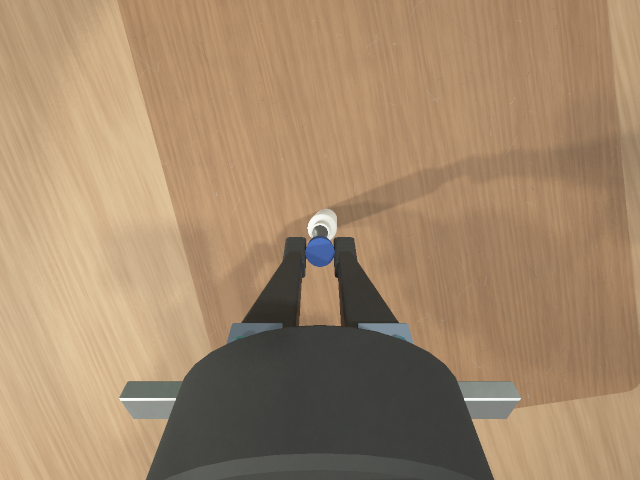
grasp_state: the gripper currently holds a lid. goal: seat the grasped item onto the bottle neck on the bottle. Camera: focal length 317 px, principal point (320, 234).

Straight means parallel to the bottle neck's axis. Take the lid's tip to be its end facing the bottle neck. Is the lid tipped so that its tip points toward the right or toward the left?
Its tip points toward the left.

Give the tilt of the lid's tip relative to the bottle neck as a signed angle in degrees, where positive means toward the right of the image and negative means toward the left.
-3°

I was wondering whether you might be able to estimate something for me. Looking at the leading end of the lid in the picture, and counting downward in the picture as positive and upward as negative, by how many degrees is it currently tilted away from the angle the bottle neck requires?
+3°

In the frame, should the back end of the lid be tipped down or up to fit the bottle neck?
down

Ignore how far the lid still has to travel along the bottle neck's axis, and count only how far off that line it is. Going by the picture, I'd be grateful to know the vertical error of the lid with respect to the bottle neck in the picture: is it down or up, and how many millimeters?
Down, 8 mm

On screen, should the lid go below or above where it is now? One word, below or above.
above
